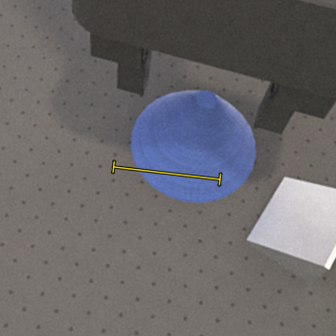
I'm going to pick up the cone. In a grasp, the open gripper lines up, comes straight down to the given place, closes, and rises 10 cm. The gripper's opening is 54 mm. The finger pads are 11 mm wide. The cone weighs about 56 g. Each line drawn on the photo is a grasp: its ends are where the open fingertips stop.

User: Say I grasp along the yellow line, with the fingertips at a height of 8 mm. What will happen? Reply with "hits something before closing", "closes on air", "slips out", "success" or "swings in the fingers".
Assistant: hits something before closing
